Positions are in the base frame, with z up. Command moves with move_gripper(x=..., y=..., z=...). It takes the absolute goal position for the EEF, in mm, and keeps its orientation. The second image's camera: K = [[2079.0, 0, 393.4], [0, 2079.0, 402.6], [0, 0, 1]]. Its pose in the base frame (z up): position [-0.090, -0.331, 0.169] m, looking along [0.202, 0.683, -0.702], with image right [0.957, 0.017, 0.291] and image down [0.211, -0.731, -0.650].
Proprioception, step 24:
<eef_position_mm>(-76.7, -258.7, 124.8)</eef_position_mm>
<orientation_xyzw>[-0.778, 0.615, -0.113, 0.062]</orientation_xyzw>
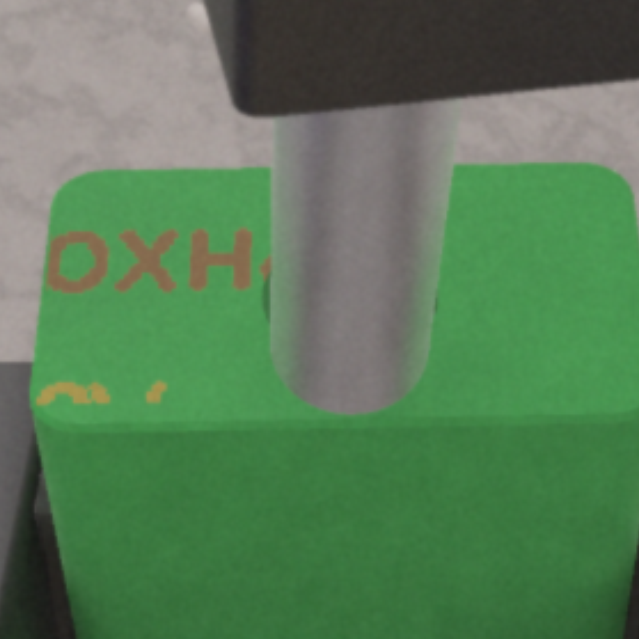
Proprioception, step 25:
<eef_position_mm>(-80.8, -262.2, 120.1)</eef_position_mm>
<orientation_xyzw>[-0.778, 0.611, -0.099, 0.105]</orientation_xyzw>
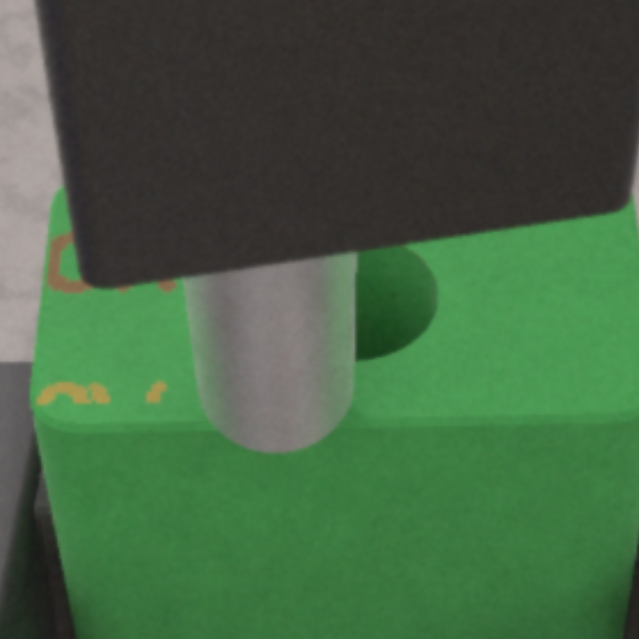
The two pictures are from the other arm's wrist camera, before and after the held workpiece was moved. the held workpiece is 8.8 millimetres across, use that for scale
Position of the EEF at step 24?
(-76.7, -258.7, 124.8)
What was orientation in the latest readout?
[-0.778, 0.611, -0.099, 0.105]
